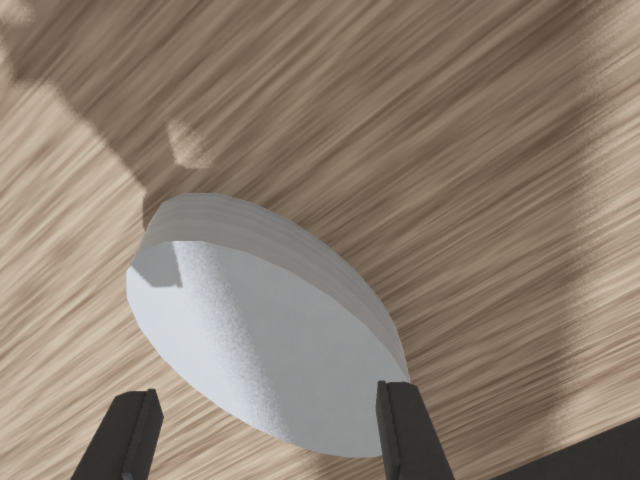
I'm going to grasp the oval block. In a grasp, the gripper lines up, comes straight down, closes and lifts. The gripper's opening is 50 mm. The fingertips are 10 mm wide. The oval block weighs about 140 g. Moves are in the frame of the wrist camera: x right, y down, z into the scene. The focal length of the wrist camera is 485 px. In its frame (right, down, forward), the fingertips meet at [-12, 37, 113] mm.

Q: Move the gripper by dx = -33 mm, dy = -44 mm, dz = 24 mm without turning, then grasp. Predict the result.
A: A finger catches its edge, and pushes it aside.

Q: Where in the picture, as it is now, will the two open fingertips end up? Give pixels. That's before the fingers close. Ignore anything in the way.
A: [69, 215] and [249, 210]
